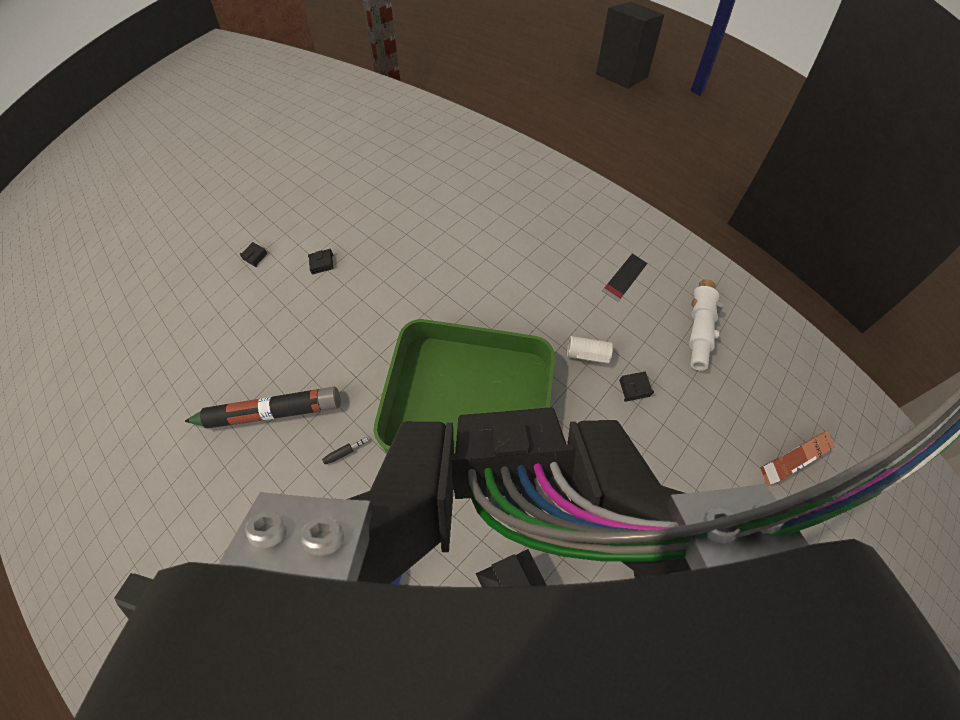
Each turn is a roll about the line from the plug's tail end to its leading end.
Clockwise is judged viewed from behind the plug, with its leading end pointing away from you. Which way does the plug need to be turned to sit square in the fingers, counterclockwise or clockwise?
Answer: Clockwise

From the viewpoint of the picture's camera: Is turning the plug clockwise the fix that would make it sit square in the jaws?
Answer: Yes
